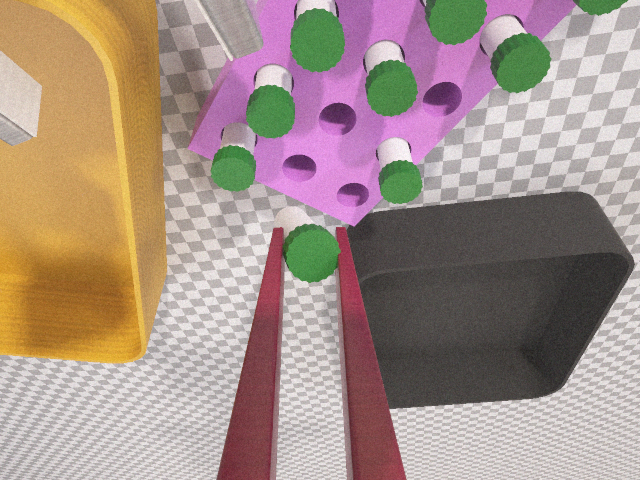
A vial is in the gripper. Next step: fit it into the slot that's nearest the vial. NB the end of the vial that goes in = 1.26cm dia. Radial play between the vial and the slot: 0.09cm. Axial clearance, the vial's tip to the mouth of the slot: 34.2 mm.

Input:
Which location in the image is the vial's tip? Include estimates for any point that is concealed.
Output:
(291, 222)
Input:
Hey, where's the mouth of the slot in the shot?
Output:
(299, 168)
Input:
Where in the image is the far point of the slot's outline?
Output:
(299, 181)
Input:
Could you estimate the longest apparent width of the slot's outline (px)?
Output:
34
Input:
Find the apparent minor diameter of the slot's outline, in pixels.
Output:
27
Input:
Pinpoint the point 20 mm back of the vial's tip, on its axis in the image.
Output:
(300, 237)
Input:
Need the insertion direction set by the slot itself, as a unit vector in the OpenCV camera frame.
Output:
[-0.02, -0.73, 0.68]
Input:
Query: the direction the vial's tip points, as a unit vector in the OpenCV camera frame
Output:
[-0.22, -0.27, 0.94]
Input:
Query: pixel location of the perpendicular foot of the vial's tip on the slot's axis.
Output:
(298, 226)
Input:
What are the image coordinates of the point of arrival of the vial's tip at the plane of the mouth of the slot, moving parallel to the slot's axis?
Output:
(292, 164)
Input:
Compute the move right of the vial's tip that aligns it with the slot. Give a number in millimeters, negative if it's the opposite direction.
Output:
+2.8
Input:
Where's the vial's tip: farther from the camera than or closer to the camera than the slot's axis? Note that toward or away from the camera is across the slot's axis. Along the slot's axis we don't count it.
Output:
Closer
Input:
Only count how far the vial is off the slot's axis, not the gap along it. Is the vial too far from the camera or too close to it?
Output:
Too close to the camera, by 2.1 mm.
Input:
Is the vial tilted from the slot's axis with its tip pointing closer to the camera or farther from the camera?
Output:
Farther
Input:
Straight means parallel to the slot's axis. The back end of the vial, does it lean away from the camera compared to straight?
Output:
No
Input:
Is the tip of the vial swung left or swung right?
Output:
It's swung left.
